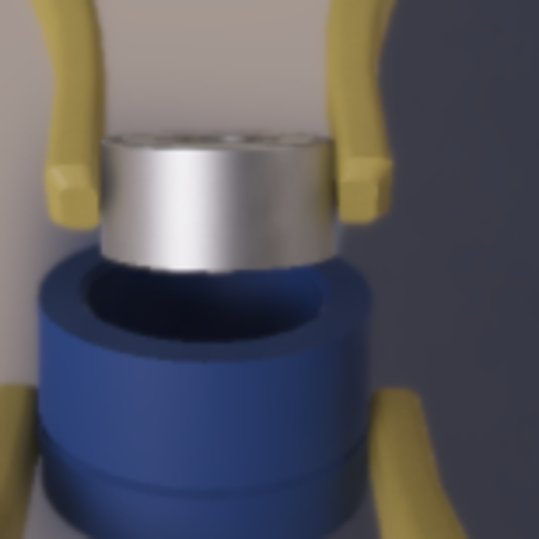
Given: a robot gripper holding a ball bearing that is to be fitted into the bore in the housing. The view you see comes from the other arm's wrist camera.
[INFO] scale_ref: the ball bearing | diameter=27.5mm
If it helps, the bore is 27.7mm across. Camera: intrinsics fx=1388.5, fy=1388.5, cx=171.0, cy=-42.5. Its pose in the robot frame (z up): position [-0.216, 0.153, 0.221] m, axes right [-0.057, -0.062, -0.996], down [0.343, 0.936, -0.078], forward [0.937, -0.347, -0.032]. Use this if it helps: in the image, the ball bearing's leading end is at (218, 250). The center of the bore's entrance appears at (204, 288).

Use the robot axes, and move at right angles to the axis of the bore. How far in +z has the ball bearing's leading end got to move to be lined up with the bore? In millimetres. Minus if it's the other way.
+2
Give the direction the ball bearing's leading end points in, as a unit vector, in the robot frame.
[0.29, 0.95, -0.08]
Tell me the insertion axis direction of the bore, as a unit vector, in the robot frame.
[0.49, 0.87, -0.08]
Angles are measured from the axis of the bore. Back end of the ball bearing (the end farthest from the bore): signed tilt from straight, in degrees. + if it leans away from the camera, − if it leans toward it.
12°
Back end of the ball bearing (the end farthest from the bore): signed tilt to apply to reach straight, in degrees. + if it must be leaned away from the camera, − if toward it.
-12°
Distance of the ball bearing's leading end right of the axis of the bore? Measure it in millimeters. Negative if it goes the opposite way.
+2
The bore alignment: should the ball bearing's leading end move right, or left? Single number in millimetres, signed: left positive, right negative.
+2
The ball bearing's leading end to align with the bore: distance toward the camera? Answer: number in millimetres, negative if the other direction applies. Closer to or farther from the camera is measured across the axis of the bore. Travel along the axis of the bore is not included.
+2
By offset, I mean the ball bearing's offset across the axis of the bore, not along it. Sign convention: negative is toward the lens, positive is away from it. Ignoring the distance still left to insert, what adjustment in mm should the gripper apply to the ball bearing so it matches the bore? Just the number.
-2
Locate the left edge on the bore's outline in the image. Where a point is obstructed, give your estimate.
(86, 286)
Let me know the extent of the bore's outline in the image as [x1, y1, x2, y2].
[86, 244, 323, 339]
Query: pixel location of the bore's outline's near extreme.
(203, 339)
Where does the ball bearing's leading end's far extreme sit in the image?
(218, 233)
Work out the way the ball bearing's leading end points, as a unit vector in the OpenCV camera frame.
[0.00, 1.00, -0.05]
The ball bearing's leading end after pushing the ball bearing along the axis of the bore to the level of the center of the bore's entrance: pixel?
(218, 282)
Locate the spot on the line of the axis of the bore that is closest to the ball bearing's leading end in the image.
(204, 255)
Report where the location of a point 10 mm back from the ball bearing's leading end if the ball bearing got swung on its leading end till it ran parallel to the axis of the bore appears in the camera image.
(218, 168)
